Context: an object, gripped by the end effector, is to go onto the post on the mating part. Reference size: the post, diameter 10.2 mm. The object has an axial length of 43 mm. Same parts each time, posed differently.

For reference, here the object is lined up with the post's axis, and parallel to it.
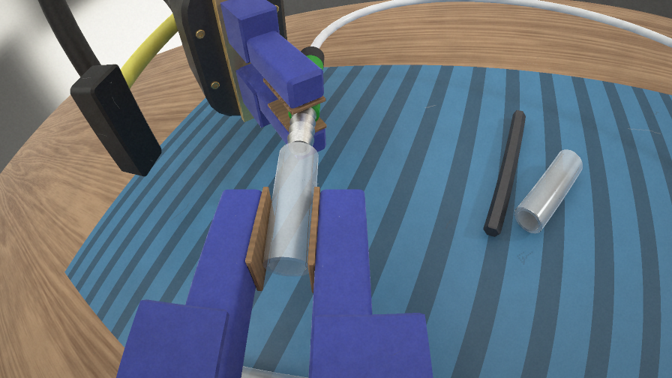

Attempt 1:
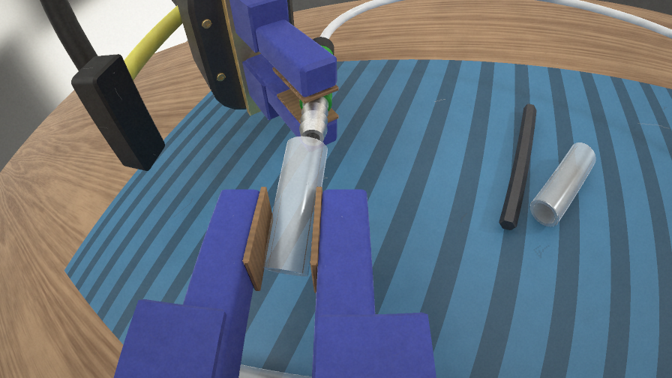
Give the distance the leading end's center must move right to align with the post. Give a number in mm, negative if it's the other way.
+1.5
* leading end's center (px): [307, 146]
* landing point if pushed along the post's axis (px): [308, 137]

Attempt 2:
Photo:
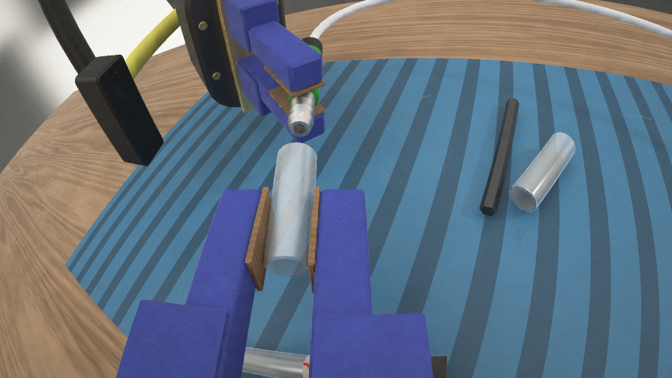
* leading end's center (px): [297, 155]
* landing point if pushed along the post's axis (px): [299, 133]

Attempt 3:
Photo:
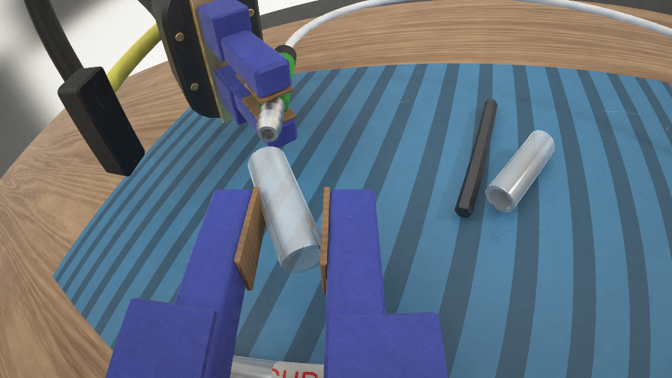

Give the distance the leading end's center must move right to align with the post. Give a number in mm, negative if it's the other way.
-1.4
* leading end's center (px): [266, 161]
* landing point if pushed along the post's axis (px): [270, 140]

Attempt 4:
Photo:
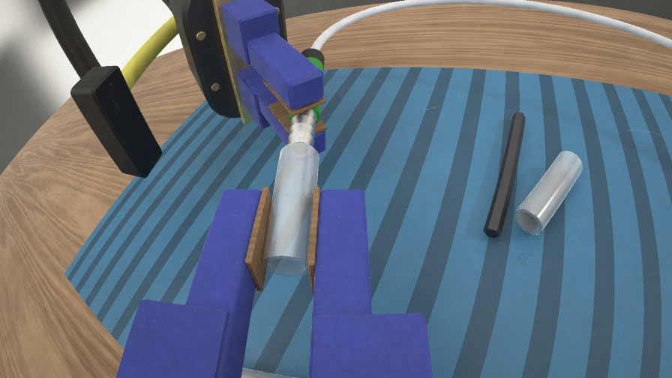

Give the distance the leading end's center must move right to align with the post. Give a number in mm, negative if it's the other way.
-0.1
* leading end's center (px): [299, 156]
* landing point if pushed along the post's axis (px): [300, 149]
